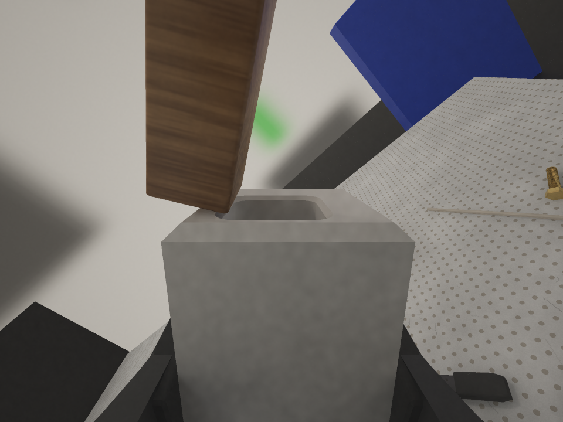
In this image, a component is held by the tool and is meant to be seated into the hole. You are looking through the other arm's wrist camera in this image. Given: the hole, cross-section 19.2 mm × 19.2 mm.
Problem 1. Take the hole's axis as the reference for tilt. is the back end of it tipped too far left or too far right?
right
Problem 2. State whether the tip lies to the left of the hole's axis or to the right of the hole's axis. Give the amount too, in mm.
14.9 mm left
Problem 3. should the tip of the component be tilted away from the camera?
no
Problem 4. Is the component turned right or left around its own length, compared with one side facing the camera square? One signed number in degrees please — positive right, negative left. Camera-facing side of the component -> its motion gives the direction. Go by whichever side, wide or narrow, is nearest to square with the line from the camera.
-16
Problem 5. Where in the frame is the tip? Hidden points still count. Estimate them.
[200, 189]
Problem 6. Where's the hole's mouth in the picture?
[274, 205]
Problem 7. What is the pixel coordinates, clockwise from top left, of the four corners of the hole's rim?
[236, 196], [314, 196], [330, 218], [217, 218]
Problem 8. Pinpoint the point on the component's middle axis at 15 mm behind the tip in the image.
[208, 112]
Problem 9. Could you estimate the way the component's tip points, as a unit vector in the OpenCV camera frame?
[-0.24, 0.86, 0.45]
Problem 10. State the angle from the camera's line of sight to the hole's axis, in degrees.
77
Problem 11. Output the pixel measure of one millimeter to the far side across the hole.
1.3
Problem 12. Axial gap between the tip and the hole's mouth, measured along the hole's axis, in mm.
3.4 mm
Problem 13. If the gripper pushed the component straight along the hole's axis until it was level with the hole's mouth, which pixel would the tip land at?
[201, 205]
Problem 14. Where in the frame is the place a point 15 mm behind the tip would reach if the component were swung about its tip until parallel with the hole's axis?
[193, 110]
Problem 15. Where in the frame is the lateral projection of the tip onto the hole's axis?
[274, 189]
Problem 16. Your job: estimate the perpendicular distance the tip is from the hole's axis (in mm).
15.1
